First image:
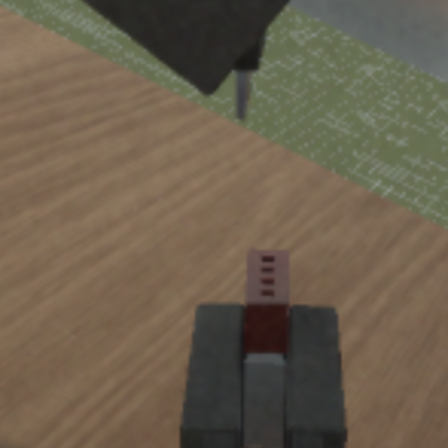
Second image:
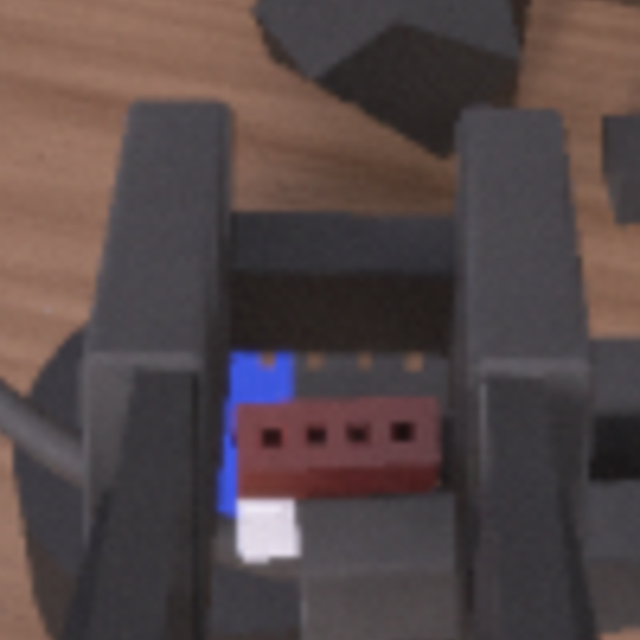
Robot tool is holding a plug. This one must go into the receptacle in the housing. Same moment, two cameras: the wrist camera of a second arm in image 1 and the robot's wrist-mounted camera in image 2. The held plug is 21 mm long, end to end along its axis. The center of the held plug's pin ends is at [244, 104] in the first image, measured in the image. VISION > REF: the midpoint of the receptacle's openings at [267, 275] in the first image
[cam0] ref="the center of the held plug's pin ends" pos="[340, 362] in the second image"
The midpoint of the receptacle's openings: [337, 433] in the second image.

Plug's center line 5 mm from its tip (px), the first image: [244, 66]
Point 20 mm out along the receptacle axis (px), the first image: [271, 137]
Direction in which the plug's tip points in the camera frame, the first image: [-0.05, 0.89, 0.45]
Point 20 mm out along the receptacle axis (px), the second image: [339, 338]
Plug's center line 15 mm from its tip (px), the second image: [342, 279]
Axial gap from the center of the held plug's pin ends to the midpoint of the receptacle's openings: 24 mm
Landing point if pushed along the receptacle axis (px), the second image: [337, 475]
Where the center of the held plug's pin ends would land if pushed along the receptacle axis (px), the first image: [241, 274]

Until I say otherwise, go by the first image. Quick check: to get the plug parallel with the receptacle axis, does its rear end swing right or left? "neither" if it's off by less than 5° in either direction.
neither

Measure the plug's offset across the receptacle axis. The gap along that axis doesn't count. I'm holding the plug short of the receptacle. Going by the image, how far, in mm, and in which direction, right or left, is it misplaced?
4 mm, left

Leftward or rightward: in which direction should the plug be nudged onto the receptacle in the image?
Rightward

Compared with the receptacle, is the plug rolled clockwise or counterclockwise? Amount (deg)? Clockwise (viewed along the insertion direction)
3° clockwise

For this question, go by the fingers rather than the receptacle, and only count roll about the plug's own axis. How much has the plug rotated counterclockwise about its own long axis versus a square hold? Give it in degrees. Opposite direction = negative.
0

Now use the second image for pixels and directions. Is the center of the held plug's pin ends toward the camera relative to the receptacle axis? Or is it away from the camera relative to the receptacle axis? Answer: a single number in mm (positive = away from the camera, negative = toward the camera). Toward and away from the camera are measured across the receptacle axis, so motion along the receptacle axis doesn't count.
-4
